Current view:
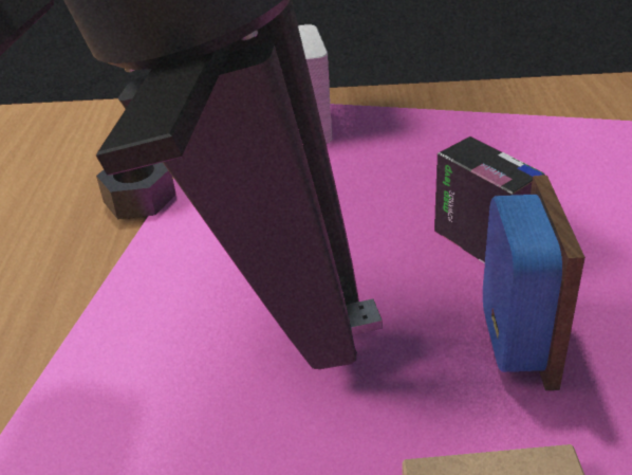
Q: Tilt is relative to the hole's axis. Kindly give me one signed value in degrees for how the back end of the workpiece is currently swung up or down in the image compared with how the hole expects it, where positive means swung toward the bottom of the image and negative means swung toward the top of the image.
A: +10°
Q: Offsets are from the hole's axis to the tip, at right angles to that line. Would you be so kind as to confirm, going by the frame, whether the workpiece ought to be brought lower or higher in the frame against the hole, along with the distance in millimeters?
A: Lower, 5.5 mm
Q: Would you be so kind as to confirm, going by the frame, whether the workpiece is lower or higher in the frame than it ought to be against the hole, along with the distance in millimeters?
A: Higher, 5.5 mm
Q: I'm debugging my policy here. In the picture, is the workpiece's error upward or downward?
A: Upward
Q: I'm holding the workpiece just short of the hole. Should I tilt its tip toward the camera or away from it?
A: Toward the camera.
